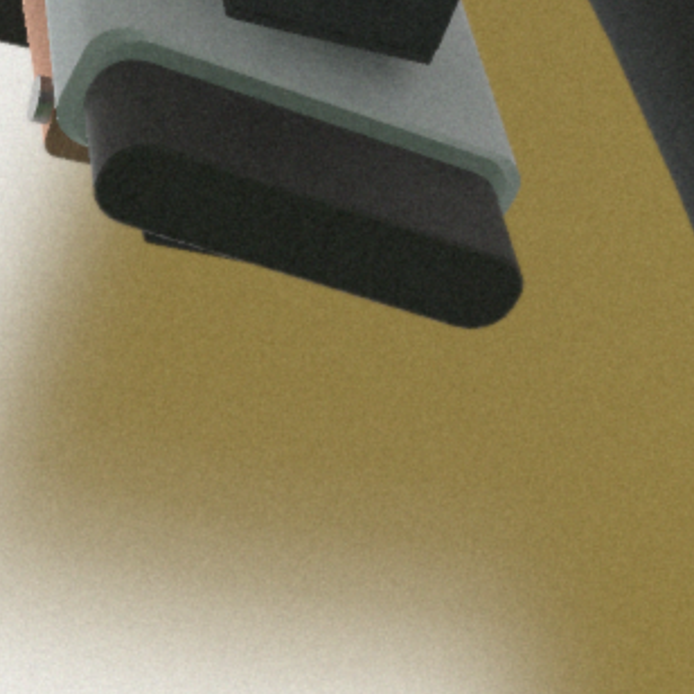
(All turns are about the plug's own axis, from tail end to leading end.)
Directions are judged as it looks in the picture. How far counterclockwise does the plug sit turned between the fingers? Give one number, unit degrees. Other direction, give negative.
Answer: -7
